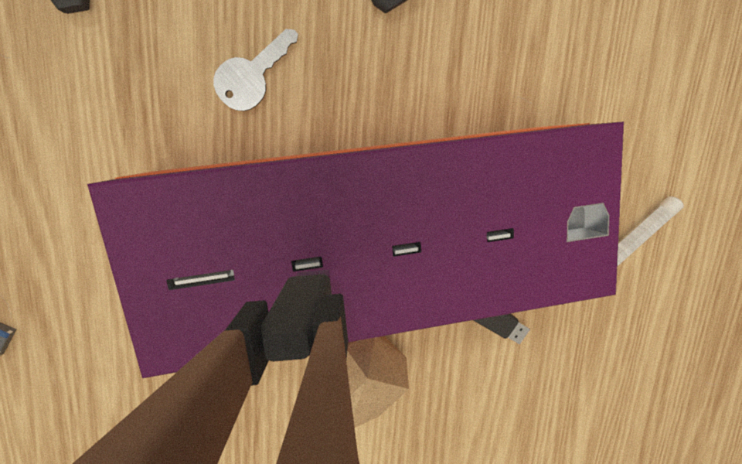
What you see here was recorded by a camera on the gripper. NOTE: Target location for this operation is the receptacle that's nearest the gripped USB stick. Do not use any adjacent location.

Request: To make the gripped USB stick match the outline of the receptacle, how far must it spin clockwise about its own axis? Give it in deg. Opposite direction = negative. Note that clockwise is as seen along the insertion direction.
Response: -1
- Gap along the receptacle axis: 11.0 mm

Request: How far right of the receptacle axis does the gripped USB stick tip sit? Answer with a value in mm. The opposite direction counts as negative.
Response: 2.7
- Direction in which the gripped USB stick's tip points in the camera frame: [-0.01, -0.24, 0.97]

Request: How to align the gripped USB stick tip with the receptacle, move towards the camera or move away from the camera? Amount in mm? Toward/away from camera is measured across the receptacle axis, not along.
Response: Towards, 1.4 mm

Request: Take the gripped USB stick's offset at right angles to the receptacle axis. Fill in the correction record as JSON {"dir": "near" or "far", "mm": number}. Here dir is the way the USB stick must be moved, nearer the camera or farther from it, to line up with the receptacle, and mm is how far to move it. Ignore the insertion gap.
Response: {"dir": "near", "mm": 1.4}
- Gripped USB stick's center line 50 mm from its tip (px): (286, 346)

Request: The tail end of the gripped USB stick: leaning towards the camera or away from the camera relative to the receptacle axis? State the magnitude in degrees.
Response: Away, 1°
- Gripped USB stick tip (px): (314, 276)
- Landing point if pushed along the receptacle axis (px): (314, 267)
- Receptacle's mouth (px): (307, 264)
